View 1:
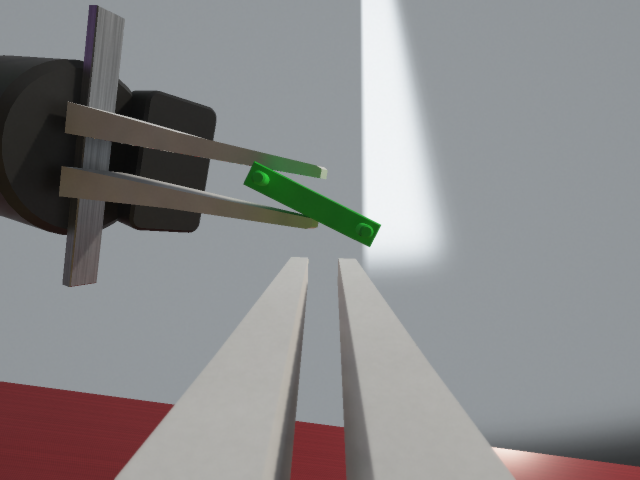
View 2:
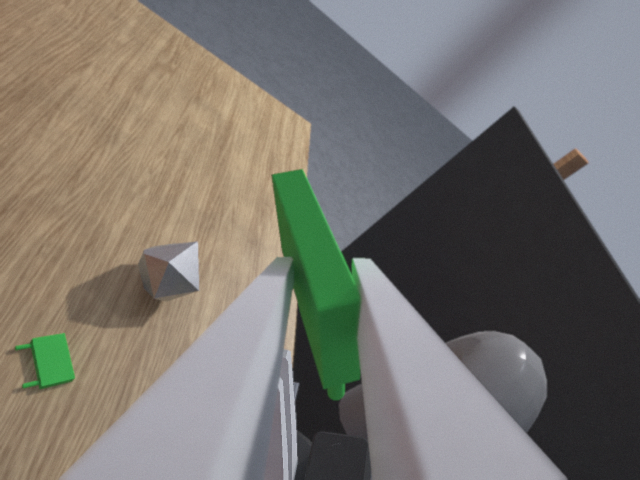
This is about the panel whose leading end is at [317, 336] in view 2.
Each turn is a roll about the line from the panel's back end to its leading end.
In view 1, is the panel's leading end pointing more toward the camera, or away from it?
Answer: Toward
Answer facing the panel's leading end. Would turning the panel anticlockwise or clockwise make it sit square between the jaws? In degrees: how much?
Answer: Anticlockwise, 17°
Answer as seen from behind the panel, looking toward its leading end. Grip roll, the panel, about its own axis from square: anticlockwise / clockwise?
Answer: Anticlockwise
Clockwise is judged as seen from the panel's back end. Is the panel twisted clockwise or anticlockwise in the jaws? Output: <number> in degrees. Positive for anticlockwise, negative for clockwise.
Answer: 17
